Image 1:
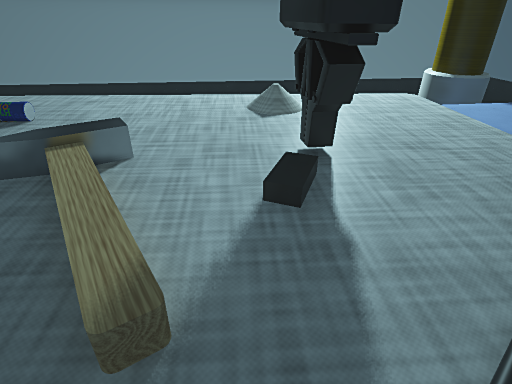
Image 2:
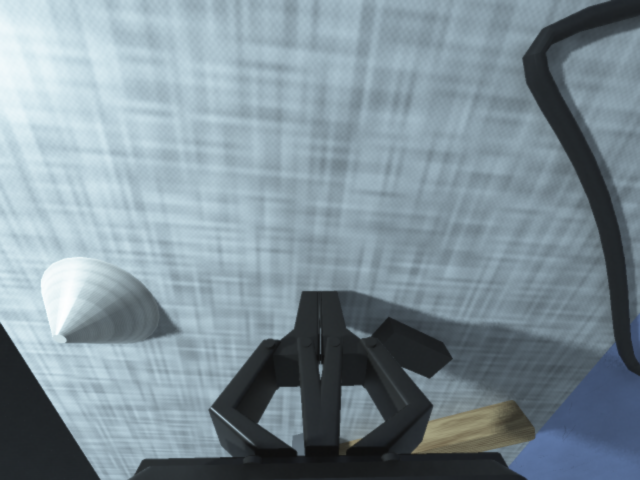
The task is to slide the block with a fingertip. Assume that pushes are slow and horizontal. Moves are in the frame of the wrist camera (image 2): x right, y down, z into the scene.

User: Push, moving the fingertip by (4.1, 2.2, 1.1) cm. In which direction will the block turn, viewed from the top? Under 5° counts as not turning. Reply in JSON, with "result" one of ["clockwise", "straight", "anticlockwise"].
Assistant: {"result": "straight"}
